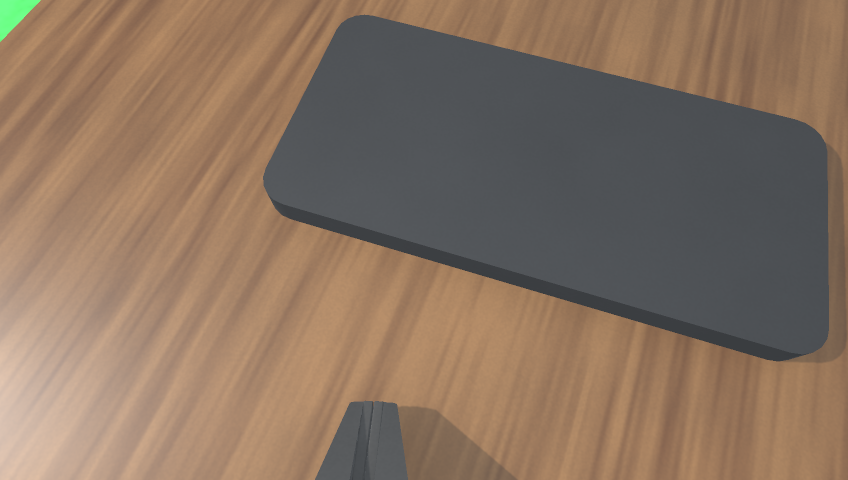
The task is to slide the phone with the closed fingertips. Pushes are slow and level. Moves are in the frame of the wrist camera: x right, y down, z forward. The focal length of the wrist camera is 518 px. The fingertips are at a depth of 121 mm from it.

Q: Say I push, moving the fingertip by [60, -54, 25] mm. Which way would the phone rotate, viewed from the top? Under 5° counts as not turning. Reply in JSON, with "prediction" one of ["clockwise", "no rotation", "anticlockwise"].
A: {"prediction": "anticlockwise"}
